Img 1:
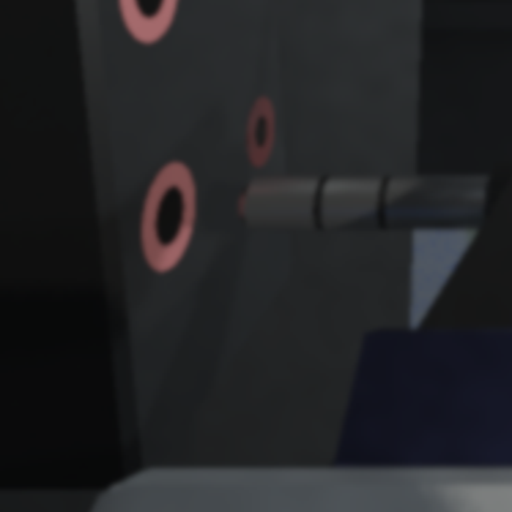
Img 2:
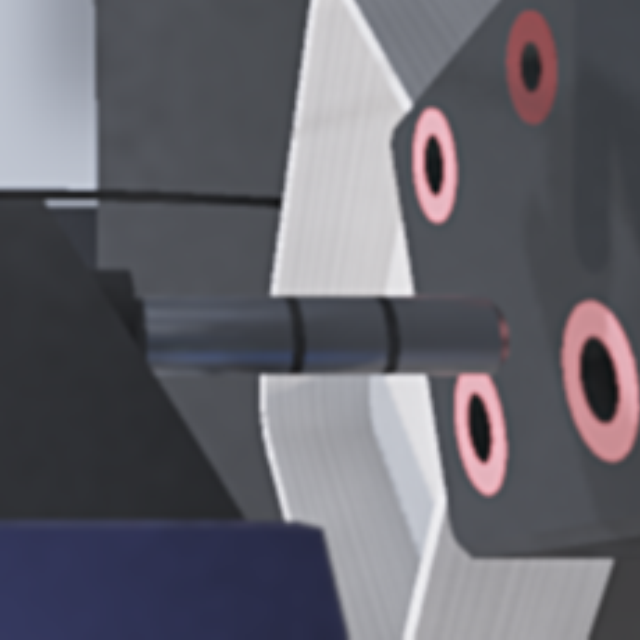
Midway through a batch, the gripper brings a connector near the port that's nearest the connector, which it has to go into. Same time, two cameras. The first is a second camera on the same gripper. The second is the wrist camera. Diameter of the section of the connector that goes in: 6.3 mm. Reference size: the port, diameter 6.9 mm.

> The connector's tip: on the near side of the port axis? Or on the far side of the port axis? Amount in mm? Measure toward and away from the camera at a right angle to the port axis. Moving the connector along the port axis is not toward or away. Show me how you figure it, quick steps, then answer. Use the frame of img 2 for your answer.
Img 2: tip at (497, 334), port at (599, 379)
Img 1: tip at (247, 203), port at (169, 215)
Let g be the gap along the axis, d the offset away from img 2's camera, and s the offset downward in img 2
s ≈ -3.5 mm
In img 2 it looks 7.1 mm out along the axis: 0.91 g + 0.42 d + 0.01 s = 7.1
In img 1 it looks -1.5 mm across the axis (down is positive): -0.96 d + 0.27 s = -1.5
Solving: g = 7.6 mm, d = 0.6 mm
Answer: 0.6 mm to the far side
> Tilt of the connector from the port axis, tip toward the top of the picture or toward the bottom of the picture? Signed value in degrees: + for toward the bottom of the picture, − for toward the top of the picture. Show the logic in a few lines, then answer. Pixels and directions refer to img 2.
Tip at (497, 334)
20 mm back along its center line: (252, 334)
If it were straight, that would be at (252, 334)
The difference has a component of 0.0 px toward the top of the picture
At about 12.75 px/mm, that's 0.0 / 12.75 = 0.0 mm
Its back end leans asin(0.0 / 20) = 0° that way
Answer: 0
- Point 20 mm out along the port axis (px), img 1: (341, 215)
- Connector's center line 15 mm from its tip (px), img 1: (371, 203)
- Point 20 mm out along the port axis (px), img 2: (350, 379)
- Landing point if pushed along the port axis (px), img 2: (590, 334)
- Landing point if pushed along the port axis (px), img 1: (184, 203)
